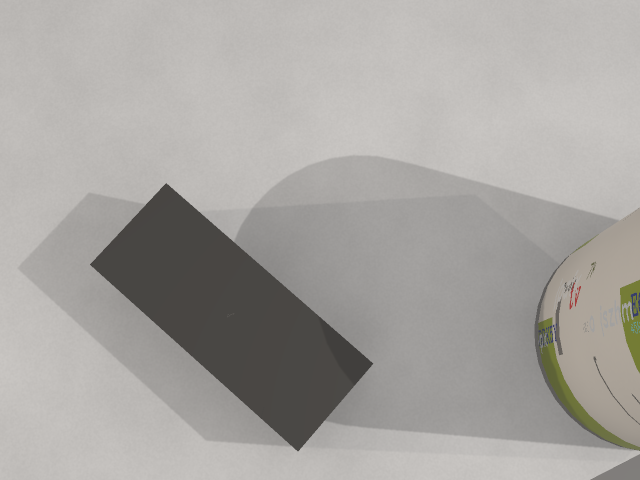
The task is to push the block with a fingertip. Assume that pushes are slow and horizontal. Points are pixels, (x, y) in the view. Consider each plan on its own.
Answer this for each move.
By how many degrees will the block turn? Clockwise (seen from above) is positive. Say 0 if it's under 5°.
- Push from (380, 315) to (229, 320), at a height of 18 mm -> 20
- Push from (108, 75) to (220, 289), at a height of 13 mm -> 0
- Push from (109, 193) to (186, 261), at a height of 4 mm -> 0
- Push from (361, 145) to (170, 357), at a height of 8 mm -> -48
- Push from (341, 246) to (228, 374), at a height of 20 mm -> 32
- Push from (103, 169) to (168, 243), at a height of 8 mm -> 0
